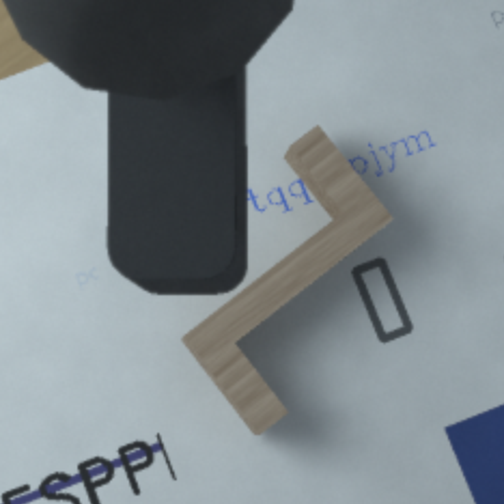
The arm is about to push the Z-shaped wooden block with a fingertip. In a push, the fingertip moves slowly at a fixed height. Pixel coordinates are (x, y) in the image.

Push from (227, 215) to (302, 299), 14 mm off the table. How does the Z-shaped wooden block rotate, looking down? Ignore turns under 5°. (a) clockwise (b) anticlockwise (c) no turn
c
